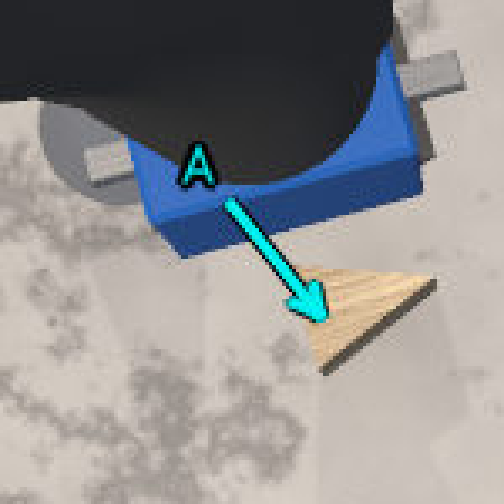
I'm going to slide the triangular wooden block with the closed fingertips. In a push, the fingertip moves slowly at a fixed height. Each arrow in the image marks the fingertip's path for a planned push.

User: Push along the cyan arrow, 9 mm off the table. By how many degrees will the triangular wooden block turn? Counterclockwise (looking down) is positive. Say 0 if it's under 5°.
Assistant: 42
